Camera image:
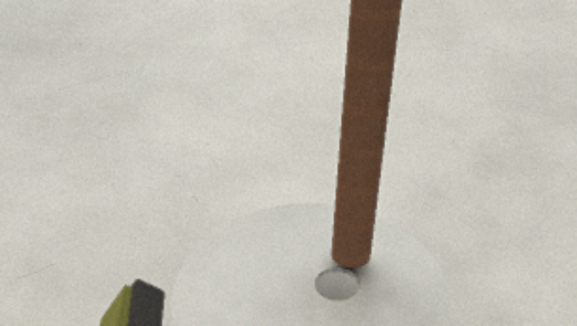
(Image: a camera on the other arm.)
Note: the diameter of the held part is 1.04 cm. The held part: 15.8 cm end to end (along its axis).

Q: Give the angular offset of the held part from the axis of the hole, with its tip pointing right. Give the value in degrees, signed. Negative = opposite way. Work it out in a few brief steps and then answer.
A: Tip at x=350, y=255
50 mm back along its center line: x=369, y=71
If it were straight, that would be at x=363, y=85
The difference has a component of 5.2 px right
At about 4.7 px/mm, that's 5.2 / 4.7 = 1.1 mm
Its back end leans asin(1.1 / 50) = 1° that way, so its tip points left
Answer: -1
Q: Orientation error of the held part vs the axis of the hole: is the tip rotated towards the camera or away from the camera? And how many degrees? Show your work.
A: If it were straight, the held part would be seen about 45° from end-on
It's seen about 52° from end-on
Its back end leans 52 - 45 = 7° away from the camera, so its tip points towards the camera
Answer: 7° towards
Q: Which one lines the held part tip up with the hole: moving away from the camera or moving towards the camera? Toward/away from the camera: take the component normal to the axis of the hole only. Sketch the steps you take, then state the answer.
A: Tip at x=350, y=255, hole at x=336, y=283
Gap along the axis ≈ 1.3 mm
Pushed straight in, it lands at x=350, y=258
Its miss has a component of 25.9 px away from the camera
Scale that way ≈ 2.79 px/mm
Offset = 25.9 / 2.79 = 9.3 mm
Answer: towards
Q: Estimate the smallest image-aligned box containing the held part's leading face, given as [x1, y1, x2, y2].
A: [331, 243, 370, 267]
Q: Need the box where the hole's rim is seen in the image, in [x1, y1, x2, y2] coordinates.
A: [314, 267, 359, 300]
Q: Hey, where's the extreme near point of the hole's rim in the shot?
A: x=335, y=300
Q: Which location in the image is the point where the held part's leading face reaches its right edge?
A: x=370, y=256
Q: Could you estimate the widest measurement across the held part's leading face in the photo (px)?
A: 40
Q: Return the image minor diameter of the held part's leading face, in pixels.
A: 24
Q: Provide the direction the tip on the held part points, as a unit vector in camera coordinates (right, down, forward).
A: [-0.04, 0.70, 0.72]
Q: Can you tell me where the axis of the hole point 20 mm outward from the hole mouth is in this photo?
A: x=340, y=225
